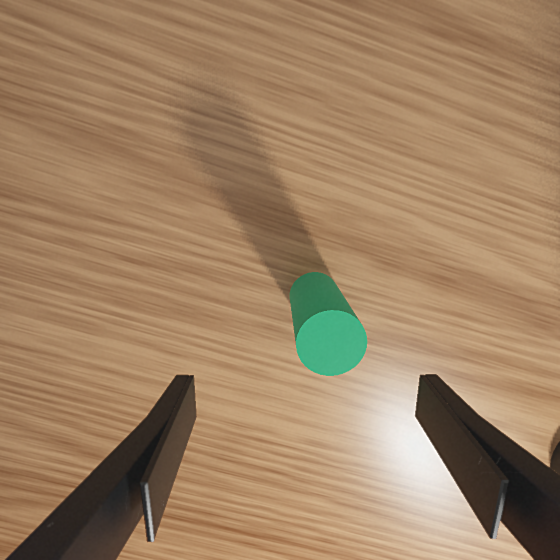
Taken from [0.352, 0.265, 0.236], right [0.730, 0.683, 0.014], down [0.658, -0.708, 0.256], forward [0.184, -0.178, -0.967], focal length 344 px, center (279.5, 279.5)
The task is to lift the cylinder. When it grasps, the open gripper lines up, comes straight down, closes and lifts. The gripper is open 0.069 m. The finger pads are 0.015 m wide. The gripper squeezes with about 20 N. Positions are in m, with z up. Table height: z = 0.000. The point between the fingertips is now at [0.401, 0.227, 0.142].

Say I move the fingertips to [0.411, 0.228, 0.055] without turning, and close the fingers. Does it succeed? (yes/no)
yes

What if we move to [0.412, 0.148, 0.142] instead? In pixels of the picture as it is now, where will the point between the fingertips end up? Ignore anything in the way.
[174, 554]

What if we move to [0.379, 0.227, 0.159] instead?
[248, 381]
